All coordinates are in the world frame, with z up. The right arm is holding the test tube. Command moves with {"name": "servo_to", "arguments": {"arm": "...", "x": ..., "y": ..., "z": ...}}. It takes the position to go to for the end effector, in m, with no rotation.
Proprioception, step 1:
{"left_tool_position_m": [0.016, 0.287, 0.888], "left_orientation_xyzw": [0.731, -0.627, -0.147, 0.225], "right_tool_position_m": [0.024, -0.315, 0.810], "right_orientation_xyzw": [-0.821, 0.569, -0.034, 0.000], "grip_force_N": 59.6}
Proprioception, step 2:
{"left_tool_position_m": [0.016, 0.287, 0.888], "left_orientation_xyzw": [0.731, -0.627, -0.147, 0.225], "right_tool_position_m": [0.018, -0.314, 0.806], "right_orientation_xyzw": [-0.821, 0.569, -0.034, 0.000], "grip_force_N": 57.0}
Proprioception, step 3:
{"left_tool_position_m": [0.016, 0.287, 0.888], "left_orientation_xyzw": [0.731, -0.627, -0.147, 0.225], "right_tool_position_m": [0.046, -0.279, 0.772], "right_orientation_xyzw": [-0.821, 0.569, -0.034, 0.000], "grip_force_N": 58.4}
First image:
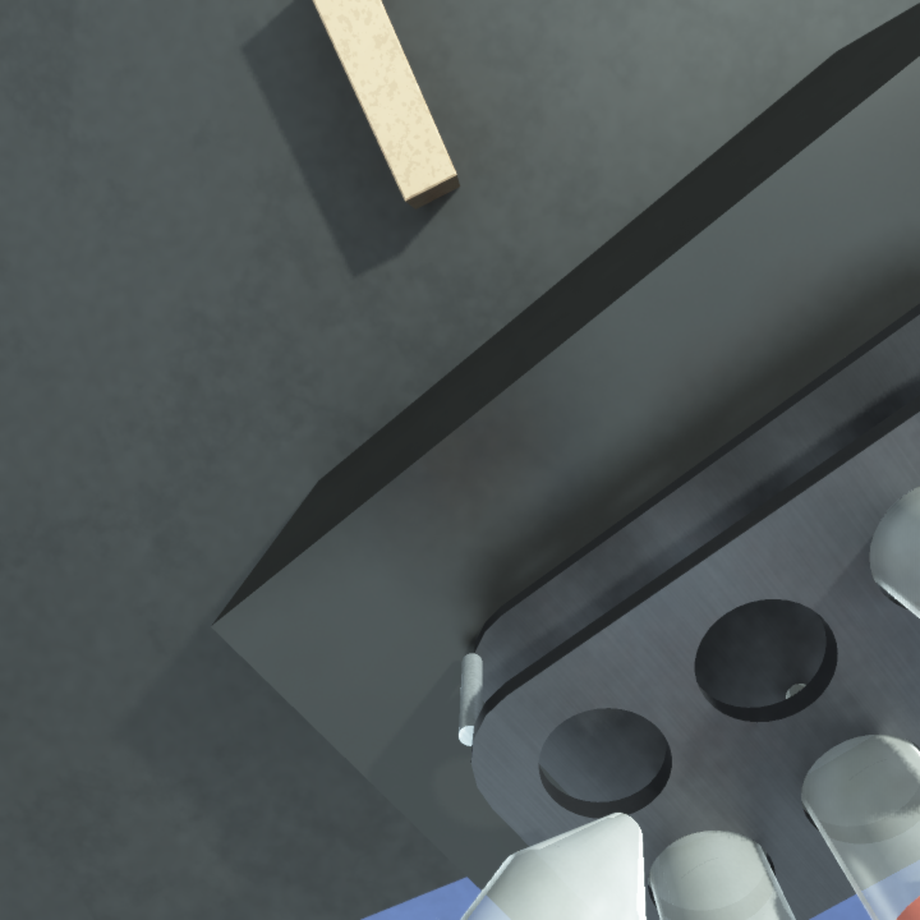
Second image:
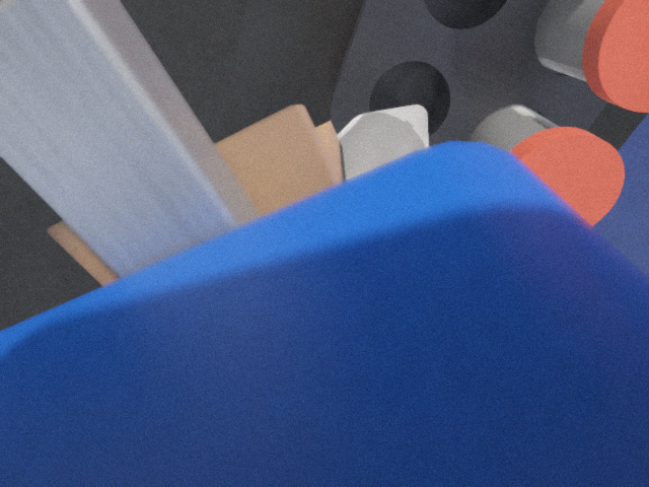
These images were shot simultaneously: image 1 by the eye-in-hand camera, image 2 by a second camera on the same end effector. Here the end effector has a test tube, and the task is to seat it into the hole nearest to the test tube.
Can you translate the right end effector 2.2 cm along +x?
{"name": "servo_to", "arguments": {"arm": "right", "x": 0.068, "y": -0.279, "z": 0.772}}
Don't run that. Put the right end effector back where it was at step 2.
{"name": "servo_to", "arguments": {"arm": "right", "x": 0.018, "y": -0.314, "z": 0.806}}
